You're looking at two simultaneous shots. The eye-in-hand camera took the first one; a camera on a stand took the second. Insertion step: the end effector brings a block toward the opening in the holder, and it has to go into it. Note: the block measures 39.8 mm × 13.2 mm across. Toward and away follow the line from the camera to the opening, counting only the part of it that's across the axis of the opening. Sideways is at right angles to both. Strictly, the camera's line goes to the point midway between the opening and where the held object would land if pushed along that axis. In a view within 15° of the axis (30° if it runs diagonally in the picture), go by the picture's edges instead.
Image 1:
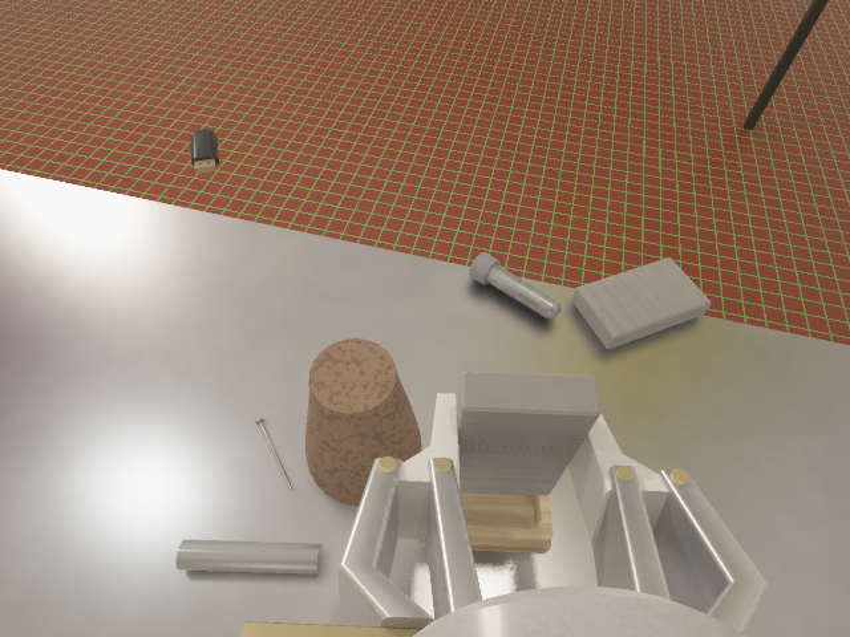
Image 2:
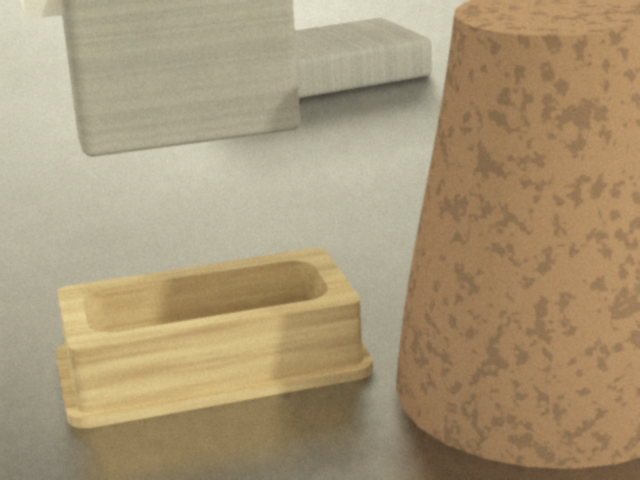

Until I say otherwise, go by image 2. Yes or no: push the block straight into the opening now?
Yes. It's lined up and straight, so guide it straight in.

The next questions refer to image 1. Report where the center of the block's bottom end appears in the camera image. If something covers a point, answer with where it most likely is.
x=498, y=477

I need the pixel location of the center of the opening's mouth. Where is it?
x=487, y=503

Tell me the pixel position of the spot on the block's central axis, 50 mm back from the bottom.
x=520, y=420

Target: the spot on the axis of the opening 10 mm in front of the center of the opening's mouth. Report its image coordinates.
x=490, y=495

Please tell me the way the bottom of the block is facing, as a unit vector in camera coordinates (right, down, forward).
[-0.03, 0.60, 0.80]

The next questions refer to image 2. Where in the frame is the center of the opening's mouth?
x=205, y=294

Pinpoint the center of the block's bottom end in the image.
x=189, y=134

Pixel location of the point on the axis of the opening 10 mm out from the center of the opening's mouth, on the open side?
x=201, y=247

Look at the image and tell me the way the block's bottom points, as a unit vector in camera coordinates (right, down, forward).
[0.05, 0.92, 0.39]

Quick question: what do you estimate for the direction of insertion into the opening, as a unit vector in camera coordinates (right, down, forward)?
[0.05, 0.92, 0.39]

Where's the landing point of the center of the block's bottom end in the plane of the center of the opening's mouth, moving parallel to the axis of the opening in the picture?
x=204, y=293

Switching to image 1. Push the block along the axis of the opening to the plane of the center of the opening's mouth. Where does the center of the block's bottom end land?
x=488, y=504
